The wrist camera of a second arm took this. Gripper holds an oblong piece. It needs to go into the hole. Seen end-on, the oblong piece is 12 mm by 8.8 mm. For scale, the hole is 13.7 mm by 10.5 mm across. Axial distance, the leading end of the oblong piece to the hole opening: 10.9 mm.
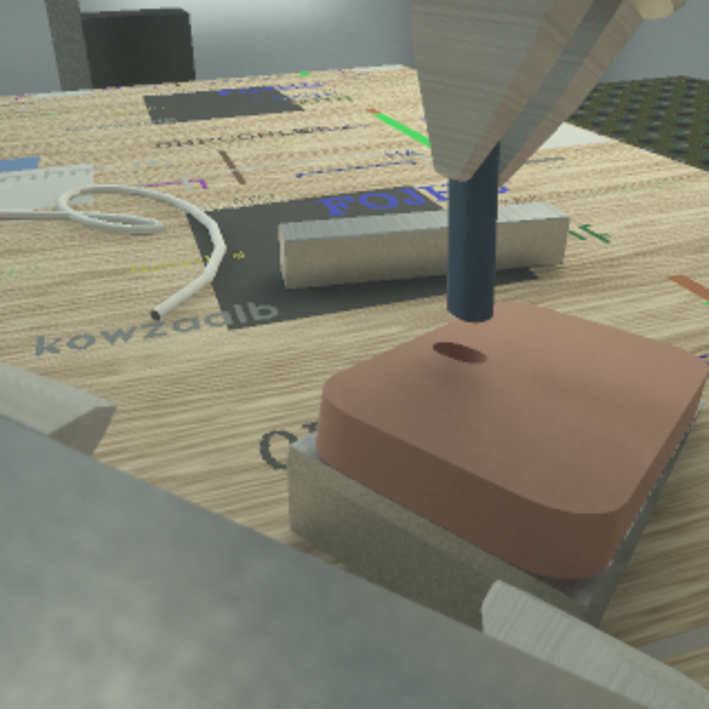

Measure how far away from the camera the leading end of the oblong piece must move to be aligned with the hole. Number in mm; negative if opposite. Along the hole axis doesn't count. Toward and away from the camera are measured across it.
2

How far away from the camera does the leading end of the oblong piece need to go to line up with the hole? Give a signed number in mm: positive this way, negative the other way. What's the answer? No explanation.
2

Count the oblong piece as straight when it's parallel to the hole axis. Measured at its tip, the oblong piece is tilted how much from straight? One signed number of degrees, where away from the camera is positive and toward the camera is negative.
+7°

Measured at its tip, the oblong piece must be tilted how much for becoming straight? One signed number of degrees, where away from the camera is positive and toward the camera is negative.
-7°

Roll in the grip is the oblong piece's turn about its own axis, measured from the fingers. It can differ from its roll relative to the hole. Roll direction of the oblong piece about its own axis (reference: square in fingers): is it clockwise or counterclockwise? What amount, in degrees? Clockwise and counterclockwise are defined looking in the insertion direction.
Clockwise, 30°

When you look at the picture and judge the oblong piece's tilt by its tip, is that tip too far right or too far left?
The tip is too far right.

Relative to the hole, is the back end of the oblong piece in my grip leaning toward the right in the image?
No

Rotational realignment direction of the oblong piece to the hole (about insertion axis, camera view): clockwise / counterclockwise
counterclockwise
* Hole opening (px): (459, 352)
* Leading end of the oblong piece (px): (469, 313)
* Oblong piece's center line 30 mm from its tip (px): (472, 189)
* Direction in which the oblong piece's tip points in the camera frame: [0.07, 0.93, 0.36]
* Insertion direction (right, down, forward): [-0.11, 0.95, 0.30]
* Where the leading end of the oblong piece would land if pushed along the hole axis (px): (461, 355)
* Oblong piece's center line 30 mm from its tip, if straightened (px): (494, 188)
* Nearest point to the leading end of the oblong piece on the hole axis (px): (468, 310)
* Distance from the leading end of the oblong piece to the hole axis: 2 mm
